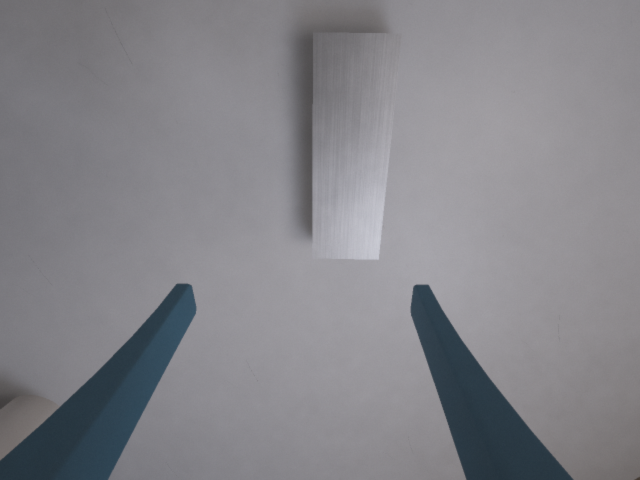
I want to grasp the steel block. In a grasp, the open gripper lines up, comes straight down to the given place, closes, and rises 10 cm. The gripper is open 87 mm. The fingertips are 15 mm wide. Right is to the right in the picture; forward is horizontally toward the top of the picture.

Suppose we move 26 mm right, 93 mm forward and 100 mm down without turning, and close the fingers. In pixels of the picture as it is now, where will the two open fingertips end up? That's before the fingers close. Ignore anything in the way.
[278, 50] and [438, 48]

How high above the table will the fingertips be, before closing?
9 mm

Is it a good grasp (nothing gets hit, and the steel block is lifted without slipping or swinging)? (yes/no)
no

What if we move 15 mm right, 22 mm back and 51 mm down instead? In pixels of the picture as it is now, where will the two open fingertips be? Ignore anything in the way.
[259, 275] and [413, 276]

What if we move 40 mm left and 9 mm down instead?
[108, 283] and [311, 284]

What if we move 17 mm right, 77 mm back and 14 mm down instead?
[259, 399] and [420, 400]

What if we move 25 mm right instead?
[256, 298] and [475, 298]
